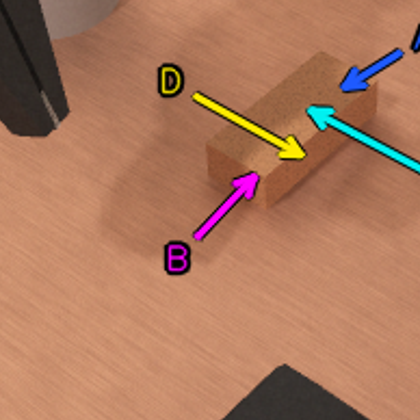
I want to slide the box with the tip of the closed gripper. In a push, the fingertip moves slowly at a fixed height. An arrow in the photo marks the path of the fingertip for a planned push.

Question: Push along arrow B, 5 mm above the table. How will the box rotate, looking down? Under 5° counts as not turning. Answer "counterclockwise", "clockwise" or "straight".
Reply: straight
